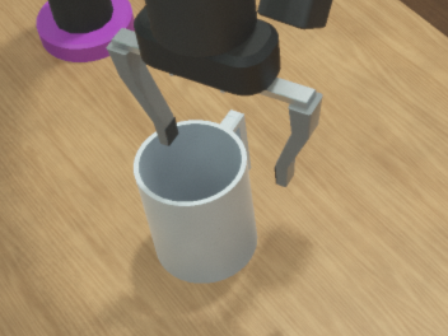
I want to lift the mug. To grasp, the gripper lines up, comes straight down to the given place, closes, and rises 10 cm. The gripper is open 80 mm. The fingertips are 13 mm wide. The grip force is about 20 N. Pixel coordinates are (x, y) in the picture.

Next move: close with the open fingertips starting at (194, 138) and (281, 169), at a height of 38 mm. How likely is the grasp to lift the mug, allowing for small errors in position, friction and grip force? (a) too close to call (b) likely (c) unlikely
b
